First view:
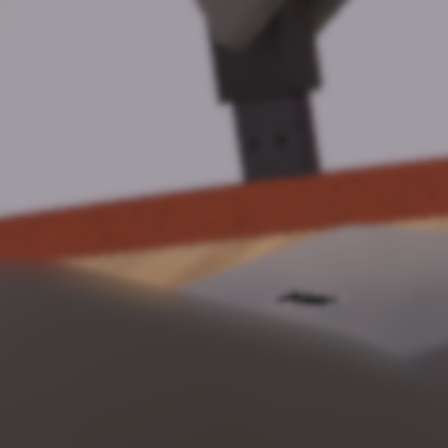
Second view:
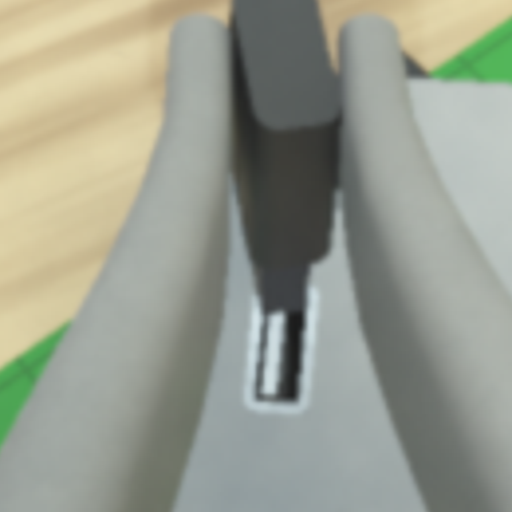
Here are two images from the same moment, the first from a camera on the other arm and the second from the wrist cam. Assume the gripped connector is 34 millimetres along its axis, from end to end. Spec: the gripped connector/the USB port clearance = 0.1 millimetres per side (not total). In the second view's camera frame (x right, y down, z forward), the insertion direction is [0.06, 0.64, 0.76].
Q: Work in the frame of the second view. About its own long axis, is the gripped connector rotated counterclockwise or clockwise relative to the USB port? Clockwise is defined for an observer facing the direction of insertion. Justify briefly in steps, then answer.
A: Across its tip, its midline runs from (249, 261) to (296, 254)
Matched to the USB port, that would run from (249, 255) to (296, 260)
So it's rolled about 15° counterclockwise
Answer: Counterclockwise

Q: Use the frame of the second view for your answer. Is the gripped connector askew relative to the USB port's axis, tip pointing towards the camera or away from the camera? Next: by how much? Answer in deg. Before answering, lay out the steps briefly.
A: Tip at (273, 257)
30 mm back along its center line: (283, 79)
If it were straight, that would be at (256, 89)
The difference has a component of 7.8 px away from the camera
At about 10.09 px/mm, that's 7.8 / 10.09 = 0.8 mm
Its tail end leans asin(0.8 / 30) = 2° that way, so its tip points towards the camera
Answer: 2 degrees towards

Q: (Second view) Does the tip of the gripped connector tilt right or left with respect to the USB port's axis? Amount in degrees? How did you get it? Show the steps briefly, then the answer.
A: Tip at (273, 257)
30 mm back along its center line: (283, 79)
If it were straight, that would be at (256, 89)
The difference has a component of 28.2 px right
At about 11.83 px/mm, that's 28.2 / 11.83 = 2.4 mm
Its tail end leans asin(2.4 / 30) = 5° that way, so its tip points left
Answer: 5 degrees left

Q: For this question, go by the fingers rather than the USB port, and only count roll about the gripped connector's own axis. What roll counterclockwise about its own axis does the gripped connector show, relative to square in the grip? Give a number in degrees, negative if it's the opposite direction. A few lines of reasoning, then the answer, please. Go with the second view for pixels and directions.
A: Across its tip, its midline runs from (249, 261) to (296, 254)
Square in the fingers, that would run from (249, 257) to (296, 258)
So it's rolled about 9° counterclockwise
Answer: 9
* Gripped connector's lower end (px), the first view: (282, 178)
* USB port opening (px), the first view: (306, 299)
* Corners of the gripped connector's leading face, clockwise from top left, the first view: (241, 183), (260, 178), (323, 172), (305, 177)
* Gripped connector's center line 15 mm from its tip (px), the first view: (267, 78)
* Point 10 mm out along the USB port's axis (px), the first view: (293, 236)
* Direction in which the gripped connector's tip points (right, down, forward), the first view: [0.13, 0.97, 0.23]
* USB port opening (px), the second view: (281, 346)
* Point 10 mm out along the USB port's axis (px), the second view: (277, 302)
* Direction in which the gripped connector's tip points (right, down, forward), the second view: [-0.02, 0.67, 0.75]
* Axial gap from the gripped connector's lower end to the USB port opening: 19.0 mm
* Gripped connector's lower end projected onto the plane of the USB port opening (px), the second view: (281, 345)
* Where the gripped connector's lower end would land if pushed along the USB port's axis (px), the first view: (306, 299)

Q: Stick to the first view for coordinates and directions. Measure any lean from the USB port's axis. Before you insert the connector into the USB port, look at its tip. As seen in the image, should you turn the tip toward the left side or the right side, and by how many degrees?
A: The right side, 2 degrees
